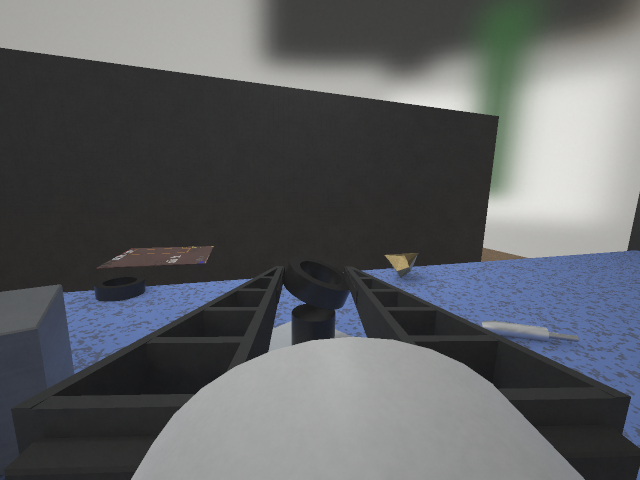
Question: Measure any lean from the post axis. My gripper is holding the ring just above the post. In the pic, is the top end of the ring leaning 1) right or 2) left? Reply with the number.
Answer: 1

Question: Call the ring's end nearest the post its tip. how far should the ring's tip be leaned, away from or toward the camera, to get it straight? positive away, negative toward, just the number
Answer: -5°

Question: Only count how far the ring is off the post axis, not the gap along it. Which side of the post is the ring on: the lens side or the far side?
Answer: the far side

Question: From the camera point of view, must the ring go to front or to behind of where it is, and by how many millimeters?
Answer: To front, 8.8 mm
